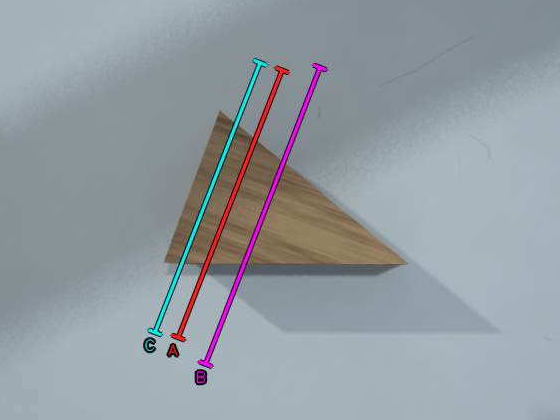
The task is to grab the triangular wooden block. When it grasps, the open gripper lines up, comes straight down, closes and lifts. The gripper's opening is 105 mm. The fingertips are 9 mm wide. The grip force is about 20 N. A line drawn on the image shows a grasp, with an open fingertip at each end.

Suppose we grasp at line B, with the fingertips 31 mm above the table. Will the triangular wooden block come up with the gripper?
Yes
